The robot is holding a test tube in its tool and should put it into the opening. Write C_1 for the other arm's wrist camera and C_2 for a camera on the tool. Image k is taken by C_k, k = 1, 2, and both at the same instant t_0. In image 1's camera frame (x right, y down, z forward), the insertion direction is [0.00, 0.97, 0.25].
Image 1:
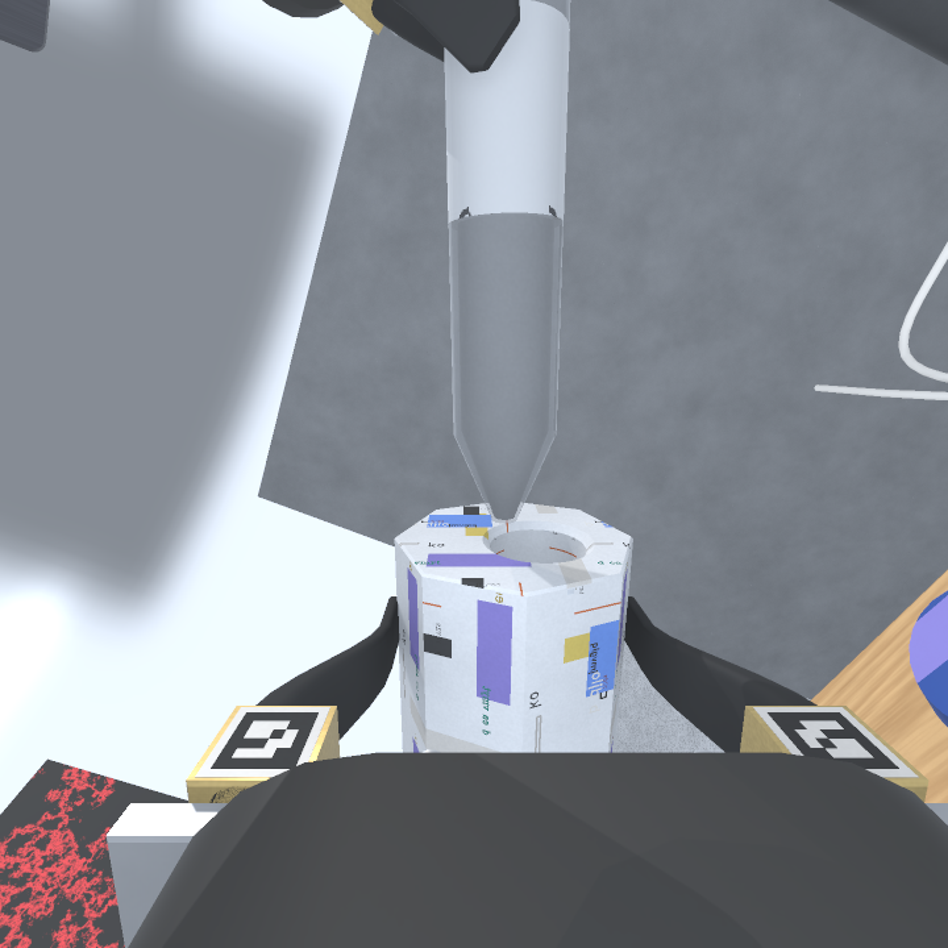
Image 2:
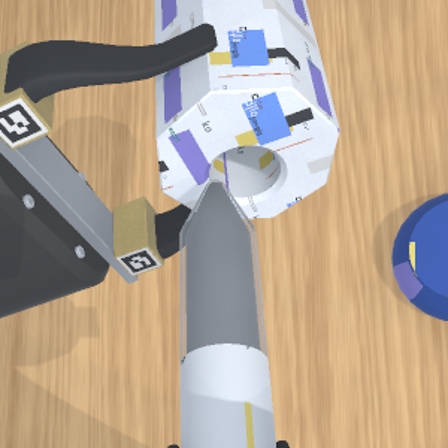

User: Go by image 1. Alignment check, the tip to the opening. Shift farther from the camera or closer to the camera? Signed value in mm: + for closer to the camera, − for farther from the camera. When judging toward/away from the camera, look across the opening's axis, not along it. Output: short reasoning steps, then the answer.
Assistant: Image 1: tip at (504, 519), opening at (537, 539)
Image 2: tip at (215, 185), opening at (245, 177)
Let g be the gap along the axis, d the offset away from image 1's camera, and s the offset to the right in image 1
s ≈ -8.7 mm
In image 1 it looks 4.6 mm out along the axis: 0.93 g + 0.37 d + 0.01 s = 4.6
In image 2 it looks -10.3 mm across the axis (right is positive): 0.99 d + 0.14 s = -10.3
Solving: g = 8.7 mm, d = -9.2 mm
Final answer: -9.2
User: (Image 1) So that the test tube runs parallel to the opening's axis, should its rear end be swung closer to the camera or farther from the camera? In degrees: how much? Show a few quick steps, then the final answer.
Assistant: If it were straight, the test tube would be seen about 70° from end-on
It's seen about 69° from end-on
Its rear end leans 70 - 69 = 1° closer to the camera, so its tip points farther from the camera
Final answer: 1° farther
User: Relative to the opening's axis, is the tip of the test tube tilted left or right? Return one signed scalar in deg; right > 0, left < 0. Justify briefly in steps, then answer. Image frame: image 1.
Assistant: Tip at (504, 519)
50 mm back along its center line: (505, 306)
If it were straight, that would be at (508, 306)
The difference has a component of 2.8 px left
At about 4.53 px/mm, that's 2.8 / 4.53 = 0.6 mm
Its rear end leans asin(0.6 / 50) = 1° that way, so its tip points right
Final answer: 1
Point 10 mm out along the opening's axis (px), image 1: (539, 504)
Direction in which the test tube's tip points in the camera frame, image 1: [0.02, 0.96, 0.27]
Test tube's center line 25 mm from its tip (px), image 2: (218, 244)
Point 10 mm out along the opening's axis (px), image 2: (248, 198)
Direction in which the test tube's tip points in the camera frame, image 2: [-0.01, -0.84, 0.54]
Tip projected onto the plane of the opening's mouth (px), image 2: (213, 166)
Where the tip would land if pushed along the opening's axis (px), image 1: (503, 552)
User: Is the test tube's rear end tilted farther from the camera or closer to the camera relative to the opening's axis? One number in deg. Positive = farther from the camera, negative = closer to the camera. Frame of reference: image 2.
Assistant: 0
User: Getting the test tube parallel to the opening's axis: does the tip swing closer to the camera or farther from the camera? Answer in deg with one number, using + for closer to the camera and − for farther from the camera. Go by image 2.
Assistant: 0
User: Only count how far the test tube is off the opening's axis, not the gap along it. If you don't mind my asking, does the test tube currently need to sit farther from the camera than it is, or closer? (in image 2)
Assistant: farther
